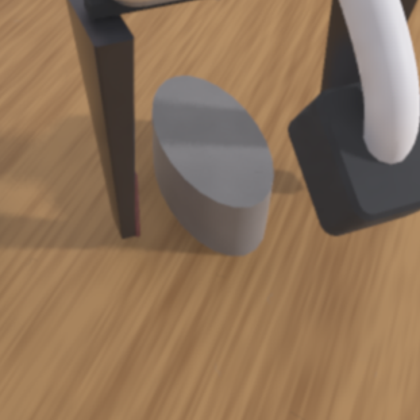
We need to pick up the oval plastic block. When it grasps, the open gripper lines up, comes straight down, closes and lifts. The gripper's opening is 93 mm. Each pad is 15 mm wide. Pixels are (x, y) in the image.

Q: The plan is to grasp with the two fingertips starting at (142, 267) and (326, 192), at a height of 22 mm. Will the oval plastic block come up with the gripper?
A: No.
